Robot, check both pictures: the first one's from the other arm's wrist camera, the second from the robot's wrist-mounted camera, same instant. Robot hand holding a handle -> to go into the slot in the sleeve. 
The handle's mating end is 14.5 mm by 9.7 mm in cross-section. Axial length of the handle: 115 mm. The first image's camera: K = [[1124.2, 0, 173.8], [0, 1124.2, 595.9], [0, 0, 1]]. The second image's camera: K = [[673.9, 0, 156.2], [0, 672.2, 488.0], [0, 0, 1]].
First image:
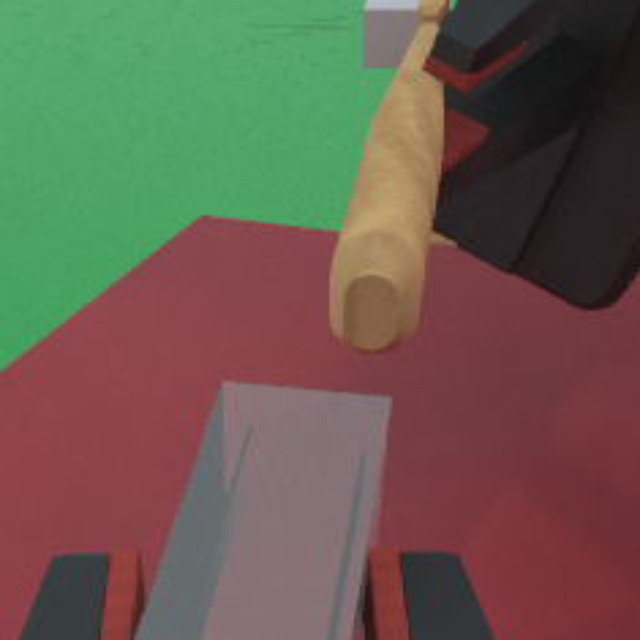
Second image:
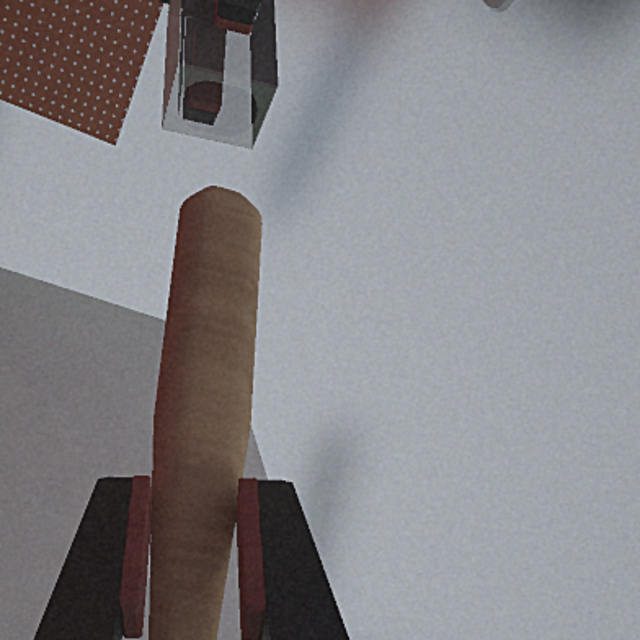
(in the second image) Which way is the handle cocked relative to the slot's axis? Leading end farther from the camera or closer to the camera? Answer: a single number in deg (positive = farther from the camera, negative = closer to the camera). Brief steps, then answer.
Leading end at (222, 201)
50 mm back along its center line: (198, 456)
If it were straight, that would be at (221, 460)
The difference has a component of 2.5 px closer to the camera
At about 3.02 px/mm, that's 2.5 / 3.02 = 0.8 mm
Its back end leans asin(0.8 / 50) = 1° that way, so its leading end points farther from the camera
Answer: 1
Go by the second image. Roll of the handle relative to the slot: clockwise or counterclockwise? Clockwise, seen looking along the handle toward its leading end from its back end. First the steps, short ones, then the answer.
Across its leading end, its midline runs from (198, 194) to (245, 208)
Matched to the slot, that would run from (198, 195) to (246, 207)
So it's rolled about 2° clockwise
Answer: clockwise
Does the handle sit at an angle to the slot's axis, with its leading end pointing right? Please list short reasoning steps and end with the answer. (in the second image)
Leading end at (222, 201)
50 mm back along its center line: (198, 456)
If it were straight, that would be at (221, 460)
The difference has a component of 22.7 px left
At about 6.94 px/mm, that's 22.7 / 6.94 = 3.3 mm
Its back end leans asin(3.3 / 50) = 4° that way, so its leading end points right
Answer: yes
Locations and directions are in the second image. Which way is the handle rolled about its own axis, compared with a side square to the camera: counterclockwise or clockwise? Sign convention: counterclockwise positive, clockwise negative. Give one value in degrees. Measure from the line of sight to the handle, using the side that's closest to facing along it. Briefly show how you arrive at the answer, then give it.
Across its leading end, its midline runs from (198, 194) to (245, 208)
Square to the camera, that would run from (197, 200) to (247, 203)
So it's rolled about 16° clockwise
Answer: -16
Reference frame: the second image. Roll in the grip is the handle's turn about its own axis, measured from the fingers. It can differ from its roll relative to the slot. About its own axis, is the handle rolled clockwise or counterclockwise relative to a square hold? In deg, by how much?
17° clockwise
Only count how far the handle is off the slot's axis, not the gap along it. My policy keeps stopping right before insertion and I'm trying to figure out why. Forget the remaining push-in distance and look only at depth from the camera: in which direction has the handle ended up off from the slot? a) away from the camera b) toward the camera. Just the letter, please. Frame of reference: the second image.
b
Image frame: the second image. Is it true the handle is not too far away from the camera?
Yes
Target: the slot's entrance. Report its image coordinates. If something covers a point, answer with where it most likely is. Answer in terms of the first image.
(303, 473)
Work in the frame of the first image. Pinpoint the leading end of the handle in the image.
(370, 313)
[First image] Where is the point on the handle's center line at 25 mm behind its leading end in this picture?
(392, 212)
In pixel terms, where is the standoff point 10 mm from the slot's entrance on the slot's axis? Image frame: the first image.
(319, 406)
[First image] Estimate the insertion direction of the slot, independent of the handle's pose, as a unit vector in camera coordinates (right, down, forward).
[-0.23, 0.71, -0.66]
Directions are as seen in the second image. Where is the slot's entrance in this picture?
(217, 109)
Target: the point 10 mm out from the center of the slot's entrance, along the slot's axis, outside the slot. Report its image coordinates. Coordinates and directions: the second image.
(217, 146)
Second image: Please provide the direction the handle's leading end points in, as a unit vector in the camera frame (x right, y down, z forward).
[0.11, -0.91, 0.40]
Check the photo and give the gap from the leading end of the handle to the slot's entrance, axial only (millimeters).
26.9
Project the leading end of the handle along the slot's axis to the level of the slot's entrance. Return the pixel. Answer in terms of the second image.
(222, 95)
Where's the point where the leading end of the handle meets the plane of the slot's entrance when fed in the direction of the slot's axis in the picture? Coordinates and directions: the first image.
(336, 476)
